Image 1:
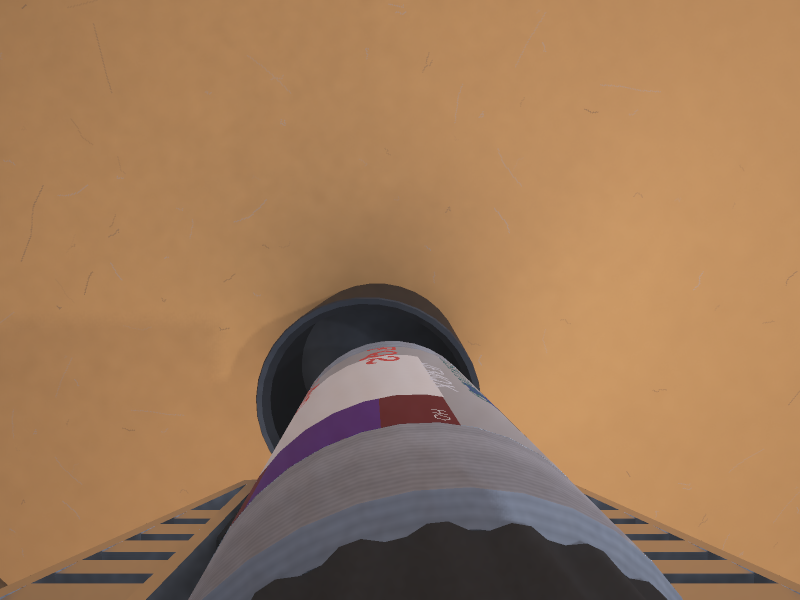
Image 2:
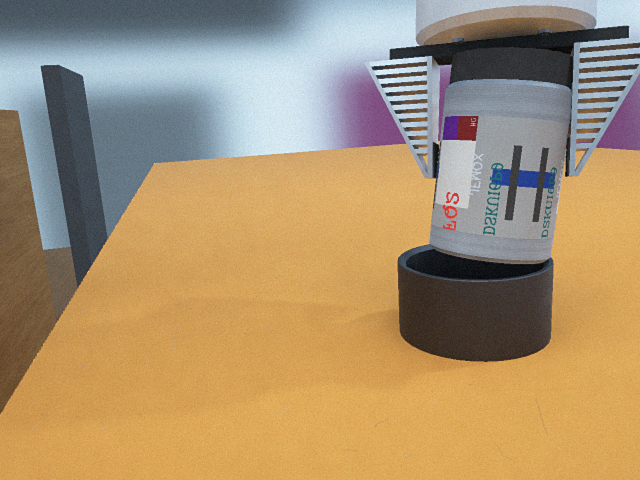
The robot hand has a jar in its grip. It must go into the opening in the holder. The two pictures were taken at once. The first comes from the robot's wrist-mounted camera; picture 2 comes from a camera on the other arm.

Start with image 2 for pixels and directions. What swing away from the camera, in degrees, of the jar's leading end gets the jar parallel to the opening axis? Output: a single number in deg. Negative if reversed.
+6.1

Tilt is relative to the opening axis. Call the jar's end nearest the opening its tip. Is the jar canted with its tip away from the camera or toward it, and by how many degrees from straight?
Tip toward the camera, 6.1°

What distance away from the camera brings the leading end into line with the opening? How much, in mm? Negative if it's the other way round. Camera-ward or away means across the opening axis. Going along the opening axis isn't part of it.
+4.5

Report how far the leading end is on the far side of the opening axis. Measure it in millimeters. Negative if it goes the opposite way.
-4.5

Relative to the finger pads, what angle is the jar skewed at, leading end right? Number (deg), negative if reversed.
-5.9

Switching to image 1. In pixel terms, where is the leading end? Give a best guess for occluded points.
(390, 427)

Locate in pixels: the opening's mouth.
(368, 408)

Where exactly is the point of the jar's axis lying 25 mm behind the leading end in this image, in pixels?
(396, 476)

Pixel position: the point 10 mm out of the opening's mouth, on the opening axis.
(364, 426)

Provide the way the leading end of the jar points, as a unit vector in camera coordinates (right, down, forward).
[-0.10, -0.05, 0.99]

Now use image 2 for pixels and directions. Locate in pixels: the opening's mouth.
(472, 258)

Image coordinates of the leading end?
(487, 252)

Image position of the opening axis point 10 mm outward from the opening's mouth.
(472, 237)

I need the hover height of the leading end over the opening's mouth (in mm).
3.9

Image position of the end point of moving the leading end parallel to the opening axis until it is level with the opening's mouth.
(487, 260)

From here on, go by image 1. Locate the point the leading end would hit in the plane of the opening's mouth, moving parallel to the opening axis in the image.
(390, 420)

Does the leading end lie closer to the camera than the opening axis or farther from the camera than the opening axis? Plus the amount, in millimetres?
2.9 mm farther

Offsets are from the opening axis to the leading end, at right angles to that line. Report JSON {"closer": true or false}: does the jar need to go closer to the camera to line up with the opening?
{"closer": true}
